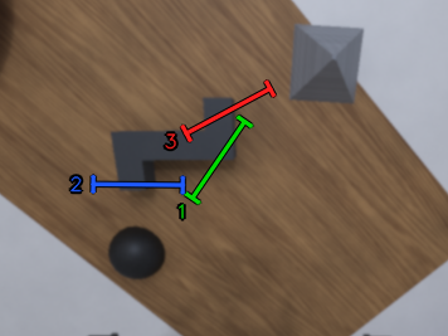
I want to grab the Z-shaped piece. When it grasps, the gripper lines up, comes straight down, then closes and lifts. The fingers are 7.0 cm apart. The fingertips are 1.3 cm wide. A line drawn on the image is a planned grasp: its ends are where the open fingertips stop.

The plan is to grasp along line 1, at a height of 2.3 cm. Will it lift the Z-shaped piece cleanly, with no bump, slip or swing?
No.
